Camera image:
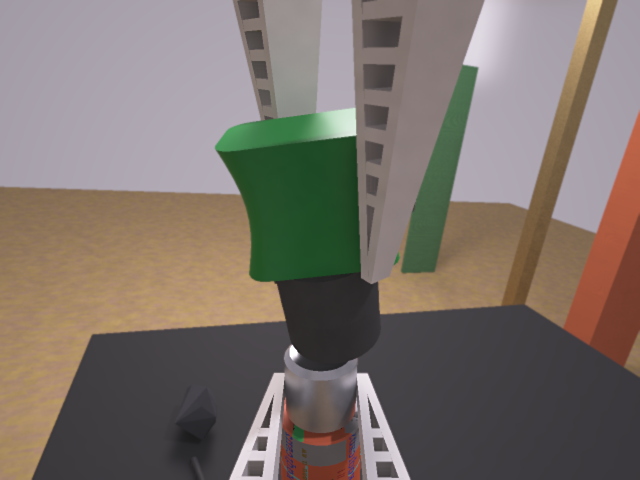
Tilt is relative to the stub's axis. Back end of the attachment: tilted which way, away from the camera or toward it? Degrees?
Toward the camera, 12°
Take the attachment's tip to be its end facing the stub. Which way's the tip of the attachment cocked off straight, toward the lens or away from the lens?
Away
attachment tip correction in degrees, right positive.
-7
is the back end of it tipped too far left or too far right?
left
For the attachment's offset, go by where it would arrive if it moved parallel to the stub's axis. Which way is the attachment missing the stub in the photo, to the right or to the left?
It's missing it to the right.
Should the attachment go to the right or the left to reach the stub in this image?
The left
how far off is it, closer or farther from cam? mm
farther, 2.7 mm
